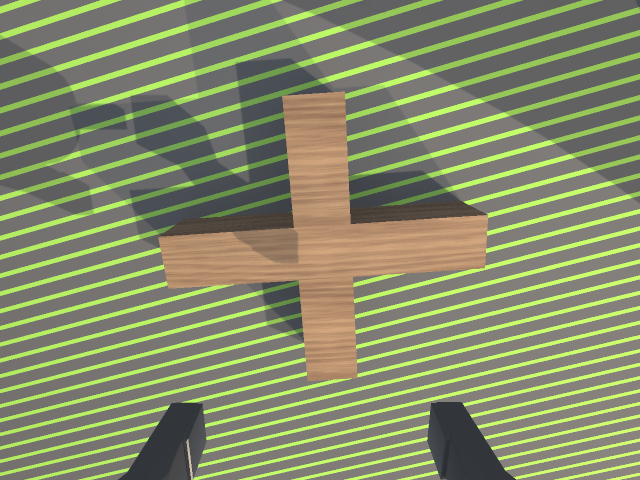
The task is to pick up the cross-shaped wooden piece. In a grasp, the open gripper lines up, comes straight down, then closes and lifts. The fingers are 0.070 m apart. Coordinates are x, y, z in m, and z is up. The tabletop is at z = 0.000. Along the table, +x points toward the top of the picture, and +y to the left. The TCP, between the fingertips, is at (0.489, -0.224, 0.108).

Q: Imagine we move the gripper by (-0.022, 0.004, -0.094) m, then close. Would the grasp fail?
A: No

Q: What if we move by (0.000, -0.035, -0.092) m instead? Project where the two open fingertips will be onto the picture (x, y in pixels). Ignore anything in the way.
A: (317, 295) and (446, 295)

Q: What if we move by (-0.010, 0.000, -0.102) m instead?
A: (256, 303) and (377, 303)

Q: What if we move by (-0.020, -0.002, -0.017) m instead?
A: (229, 433) and (418, 433)

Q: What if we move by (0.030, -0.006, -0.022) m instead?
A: (231, 303) and (434, 303)
